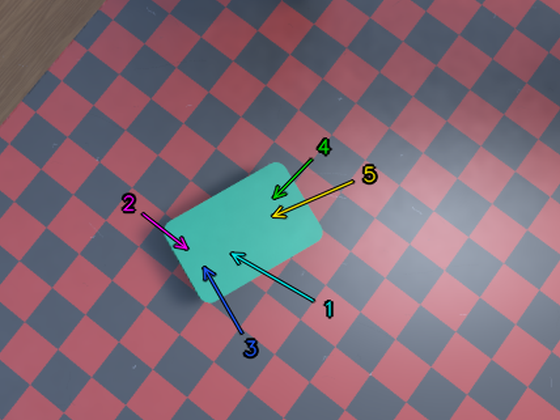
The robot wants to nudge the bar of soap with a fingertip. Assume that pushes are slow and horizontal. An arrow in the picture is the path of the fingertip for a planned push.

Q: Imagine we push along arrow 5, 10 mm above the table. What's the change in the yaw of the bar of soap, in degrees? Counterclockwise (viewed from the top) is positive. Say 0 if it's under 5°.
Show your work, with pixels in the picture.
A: The push goes from (352, 181) to (273, 216).
In the picture, it goes mostly left.
The center of mass is at (240, 232).
The push's line passes through the center of mass.
Pushing left, through the center of mass, slides it with almost no turn.
Answer: 0
